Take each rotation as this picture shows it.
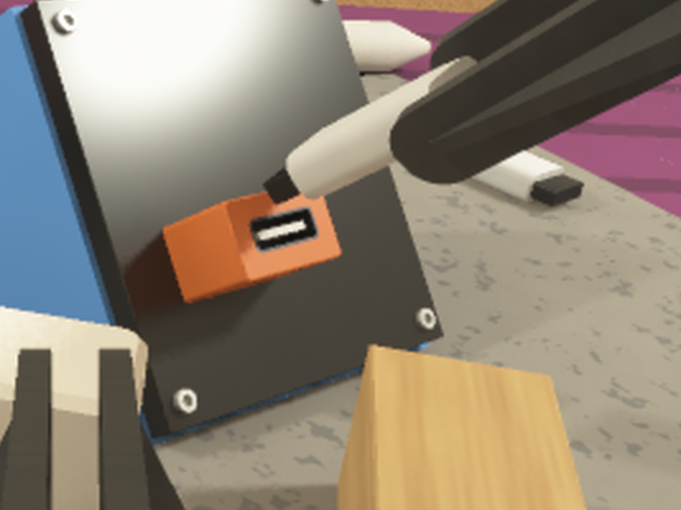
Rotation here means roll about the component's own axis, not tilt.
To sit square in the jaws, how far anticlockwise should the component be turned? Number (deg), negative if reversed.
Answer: 15
